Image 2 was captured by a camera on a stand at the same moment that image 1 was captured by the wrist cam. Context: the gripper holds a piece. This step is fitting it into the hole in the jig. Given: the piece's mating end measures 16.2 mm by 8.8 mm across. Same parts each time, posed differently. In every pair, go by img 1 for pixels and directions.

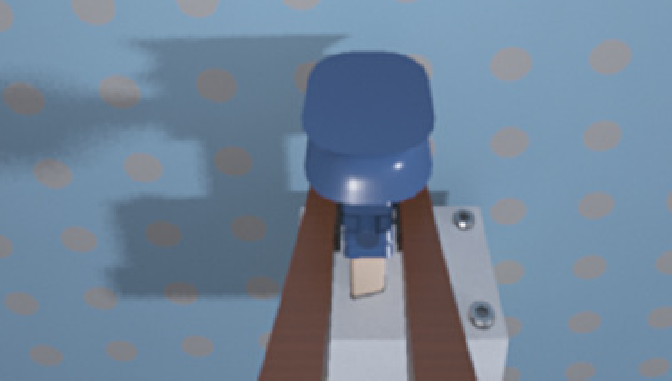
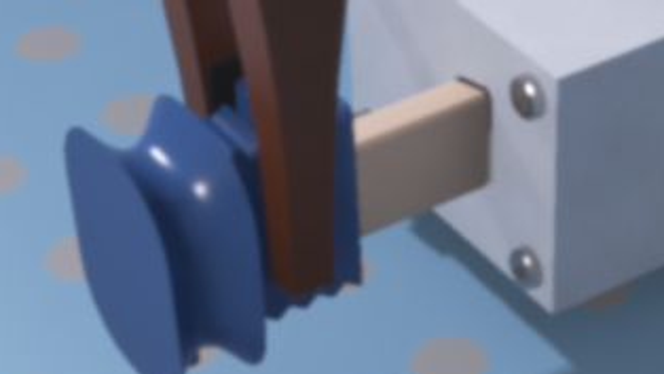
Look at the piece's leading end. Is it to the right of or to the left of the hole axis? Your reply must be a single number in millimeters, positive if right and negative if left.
0
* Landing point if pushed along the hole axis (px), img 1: (367, 269)

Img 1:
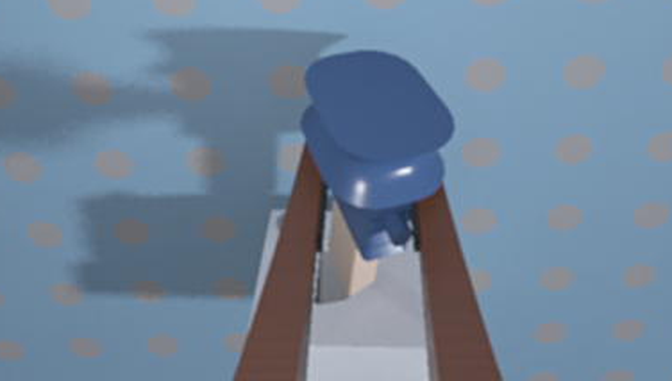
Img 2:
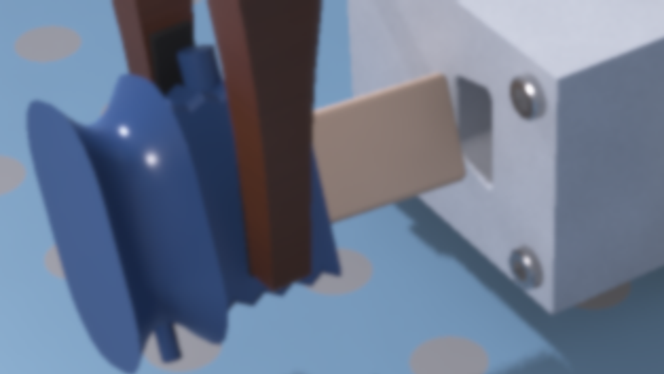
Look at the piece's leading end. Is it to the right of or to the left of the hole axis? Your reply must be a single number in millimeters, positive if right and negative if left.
+5
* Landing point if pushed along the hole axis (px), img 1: (351, 271)

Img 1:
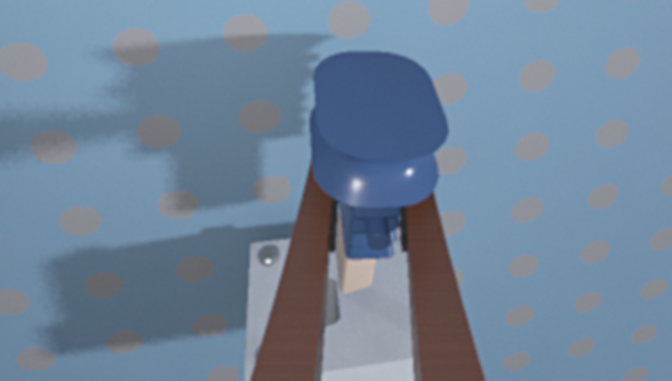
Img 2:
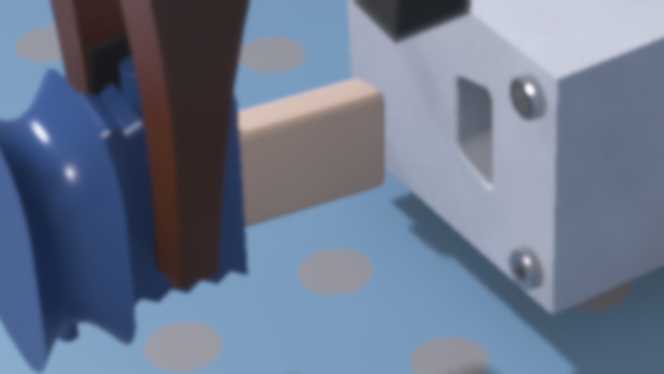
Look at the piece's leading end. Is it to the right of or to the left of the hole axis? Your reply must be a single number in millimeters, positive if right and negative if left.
+8
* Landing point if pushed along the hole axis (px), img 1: (352, 296)

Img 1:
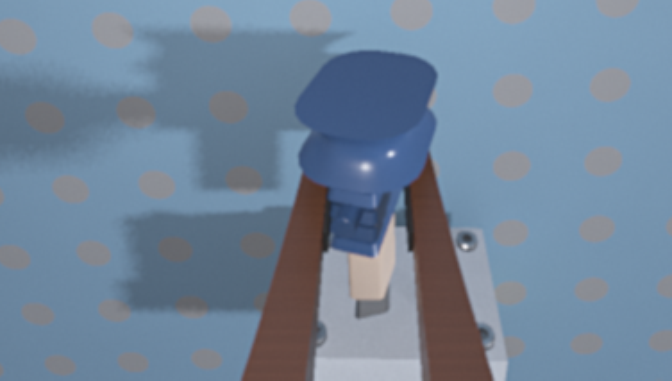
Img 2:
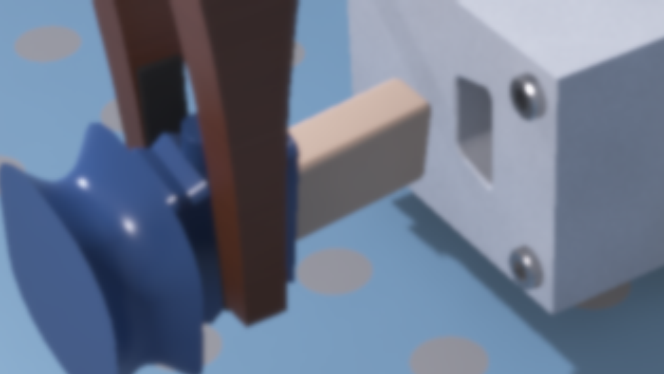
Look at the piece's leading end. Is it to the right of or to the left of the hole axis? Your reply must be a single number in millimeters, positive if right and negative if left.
0
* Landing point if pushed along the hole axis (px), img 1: (373, 304)

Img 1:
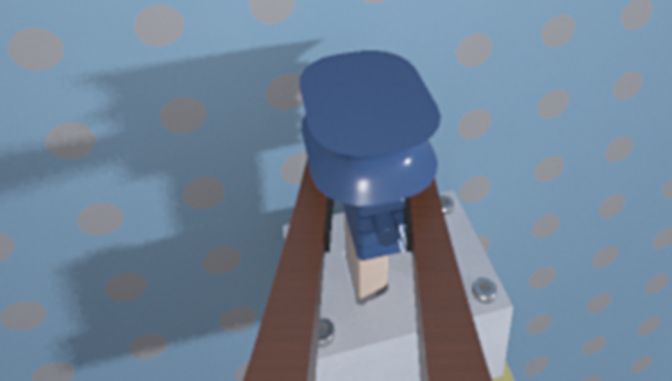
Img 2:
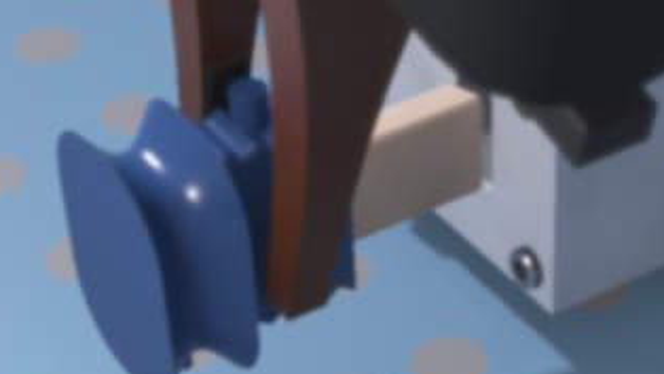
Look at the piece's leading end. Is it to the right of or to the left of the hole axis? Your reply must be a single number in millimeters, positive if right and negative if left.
0
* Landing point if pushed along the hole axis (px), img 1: (366, 272)
